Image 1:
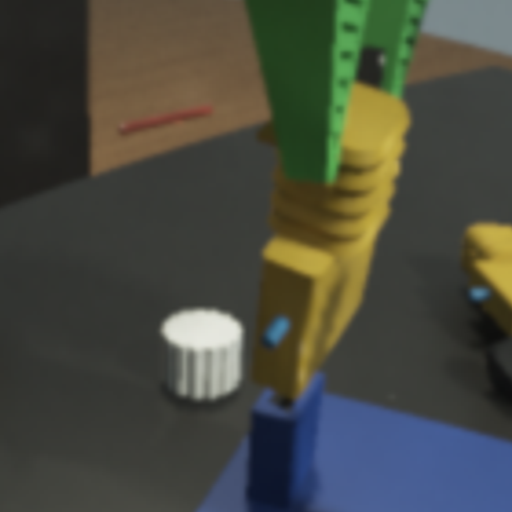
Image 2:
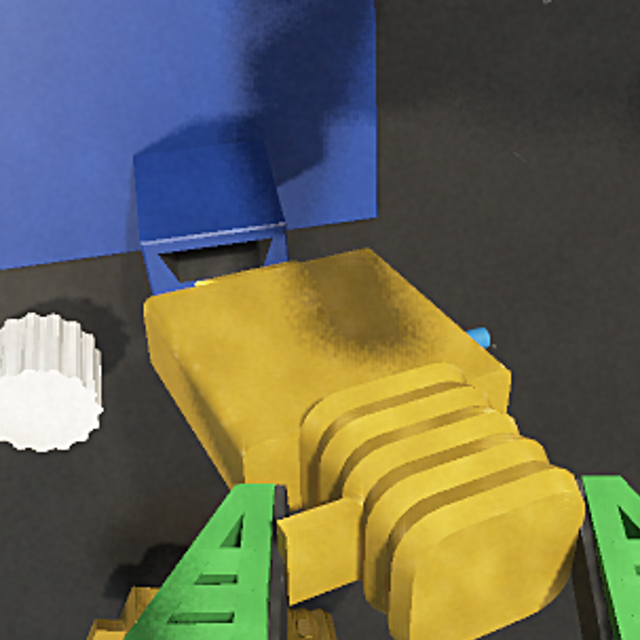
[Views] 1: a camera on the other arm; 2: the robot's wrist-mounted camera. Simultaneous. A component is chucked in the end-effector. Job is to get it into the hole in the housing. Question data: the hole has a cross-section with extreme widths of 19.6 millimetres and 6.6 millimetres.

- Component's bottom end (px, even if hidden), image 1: [303, 359]
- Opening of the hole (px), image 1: [289, 390]
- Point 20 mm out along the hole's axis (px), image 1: [295, 321]
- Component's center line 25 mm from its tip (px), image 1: [316, 285]
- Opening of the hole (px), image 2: [218, 261]
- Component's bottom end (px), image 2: [246, 284]
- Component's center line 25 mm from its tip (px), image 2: [313, 361]
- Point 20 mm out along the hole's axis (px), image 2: [231, 336]
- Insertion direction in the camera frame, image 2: [-0.21, -0.72, 0.66]
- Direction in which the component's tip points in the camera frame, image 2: [-0.47, -0.56, 0.68]
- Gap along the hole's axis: 12.4 mm
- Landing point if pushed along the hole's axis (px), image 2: [237, 239]
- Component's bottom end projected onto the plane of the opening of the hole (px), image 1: [299, 401]
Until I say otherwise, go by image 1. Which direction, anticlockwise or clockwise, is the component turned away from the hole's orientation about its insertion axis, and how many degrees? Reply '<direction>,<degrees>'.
clockwise,5
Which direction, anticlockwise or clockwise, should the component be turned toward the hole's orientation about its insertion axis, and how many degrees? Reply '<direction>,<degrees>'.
anticlockwise,5
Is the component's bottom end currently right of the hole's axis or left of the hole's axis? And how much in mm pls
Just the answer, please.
2.8 mm right
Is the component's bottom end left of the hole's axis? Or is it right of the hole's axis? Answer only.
Right
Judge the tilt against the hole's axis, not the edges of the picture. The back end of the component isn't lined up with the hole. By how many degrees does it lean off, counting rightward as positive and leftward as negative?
+3°
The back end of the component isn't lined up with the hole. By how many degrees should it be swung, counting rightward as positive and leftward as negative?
-3°
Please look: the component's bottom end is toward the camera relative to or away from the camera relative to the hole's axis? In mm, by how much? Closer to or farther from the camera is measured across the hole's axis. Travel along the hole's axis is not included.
4.7 mm toward
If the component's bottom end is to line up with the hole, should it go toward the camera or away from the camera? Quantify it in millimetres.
4.7 mm away
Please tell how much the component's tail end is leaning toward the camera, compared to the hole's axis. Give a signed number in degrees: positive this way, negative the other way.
18
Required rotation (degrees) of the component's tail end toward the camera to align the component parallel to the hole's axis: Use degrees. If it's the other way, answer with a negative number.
-18
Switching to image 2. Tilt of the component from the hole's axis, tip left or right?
Left
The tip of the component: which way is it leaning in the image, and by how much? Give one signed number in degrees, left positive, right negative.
16°
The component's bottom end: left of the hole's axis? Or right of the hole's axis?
Right
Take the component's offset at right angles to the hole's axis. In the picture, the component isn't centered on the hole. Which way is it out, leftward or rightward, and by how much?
Rightward, 3.9 mm
